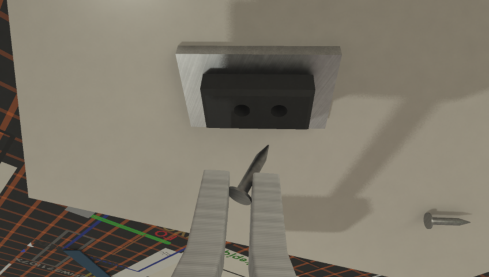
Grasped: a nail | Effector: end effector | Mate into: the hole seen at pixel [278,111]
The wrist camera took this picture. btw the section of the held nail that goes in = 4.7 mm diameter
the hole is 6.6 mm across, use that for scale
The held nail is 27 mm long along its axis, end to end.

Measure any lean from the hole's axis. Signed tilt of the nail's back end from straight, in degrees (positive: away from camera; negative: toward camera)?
+2°
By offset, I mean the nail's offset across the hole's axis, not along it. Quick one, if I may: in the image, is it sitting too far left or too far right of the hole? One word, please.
left
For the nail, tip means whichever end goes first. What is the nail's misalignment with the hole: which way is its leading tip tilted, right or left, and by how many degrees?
Right, 25 degrees
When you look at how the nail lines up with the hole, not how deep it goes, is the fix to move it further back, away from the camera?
No
